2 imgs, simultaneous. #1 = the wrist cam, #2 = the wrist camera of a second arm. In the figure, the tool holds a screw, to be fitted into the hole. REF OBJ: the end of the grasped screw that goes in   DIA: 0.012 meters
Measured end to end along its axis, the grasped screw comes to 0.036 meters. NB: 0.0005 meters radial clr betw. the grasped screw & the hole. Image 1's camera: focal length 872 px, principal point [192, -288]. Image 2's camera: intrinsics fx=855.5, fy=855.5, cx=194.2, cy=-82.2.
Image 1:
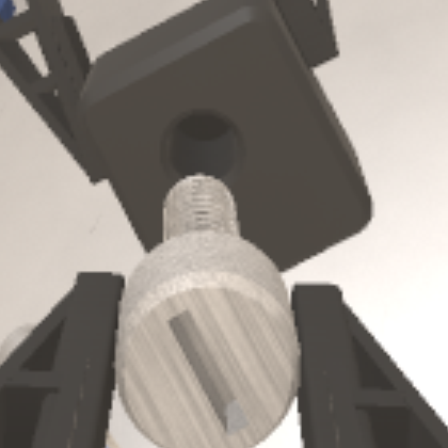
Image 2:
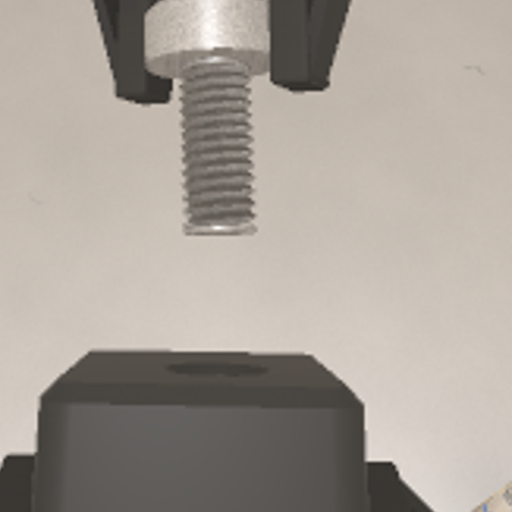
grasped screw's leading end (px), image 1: [199, 209]
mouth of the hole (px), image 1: [202, 152]
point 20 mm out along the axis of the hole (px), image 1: [200, 211]
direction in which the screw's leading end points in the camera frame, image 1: [-0.02, 0.02, 1.00]
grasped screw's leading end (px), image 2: [220, 233]
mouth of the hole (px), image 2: [216, 369]
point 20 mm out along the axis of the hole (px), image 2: [218, 222]
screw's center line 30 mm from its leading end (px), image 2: [213, 42]
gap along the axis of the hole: 18.4 mm
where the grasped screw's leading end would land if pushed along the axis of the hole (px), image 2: [219, 368]
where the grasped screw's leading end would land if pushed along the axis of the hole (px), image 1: [201, 155]

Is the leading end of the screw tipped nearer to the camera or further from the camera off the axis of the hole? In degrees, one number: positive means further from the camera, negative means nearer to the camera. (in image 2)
-1

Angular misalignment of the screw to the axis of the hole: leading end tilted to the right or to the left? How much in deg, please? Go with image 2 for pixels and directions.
right, 3°

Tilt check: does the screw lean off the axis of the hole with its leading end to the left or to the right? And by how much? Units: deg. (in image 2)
right, 3°

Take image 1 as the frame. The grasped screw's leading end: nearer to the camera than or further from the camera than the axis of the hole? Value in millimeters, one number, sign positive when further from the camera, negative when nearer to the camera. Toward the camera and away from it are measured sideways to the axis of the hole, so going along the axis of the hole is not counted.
0.6

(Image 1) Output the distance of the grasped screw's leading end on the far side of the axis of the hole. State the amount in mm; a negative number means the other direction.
0.6
